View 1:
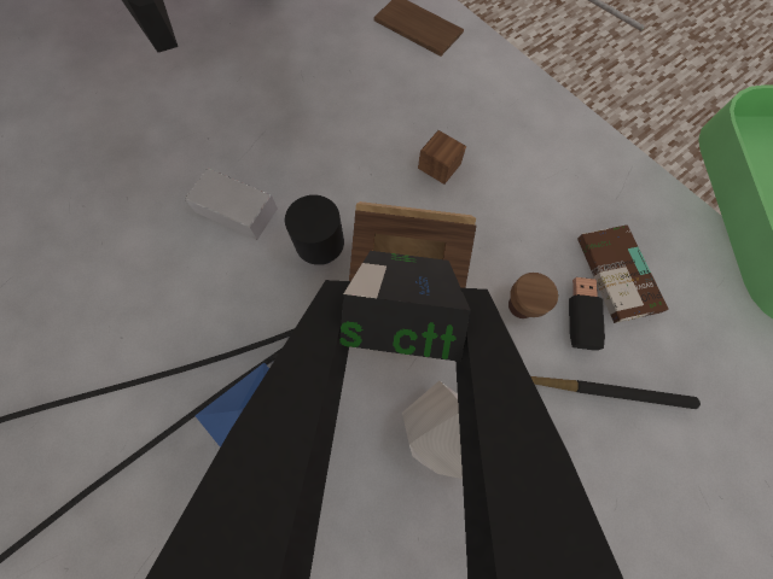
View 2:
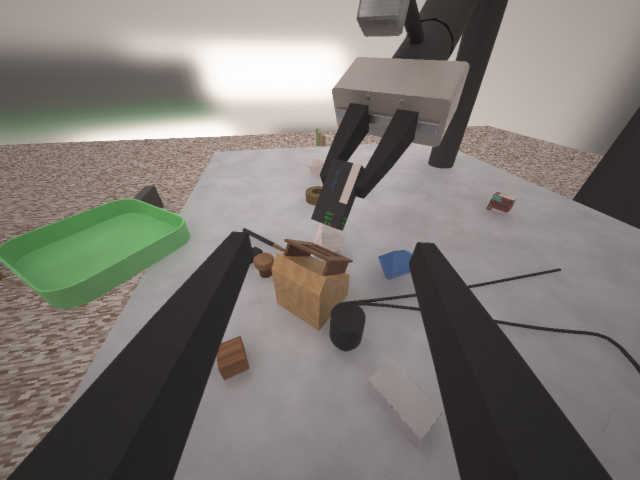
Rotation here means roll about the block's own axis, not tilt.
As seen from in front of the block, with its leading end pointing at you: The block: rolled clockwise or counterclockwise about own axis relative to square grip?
counterclockwise
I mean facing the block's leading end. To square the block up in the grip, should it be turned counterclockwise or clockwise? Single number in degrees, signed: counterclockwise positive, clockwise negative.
-4
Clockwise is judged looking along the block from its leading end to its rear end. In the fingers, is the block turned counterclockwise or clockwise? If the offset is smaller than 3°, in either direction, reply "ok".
counterclockwise
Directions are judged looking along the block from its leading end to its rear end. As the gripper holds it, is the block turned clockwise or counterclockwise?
counterclockwise
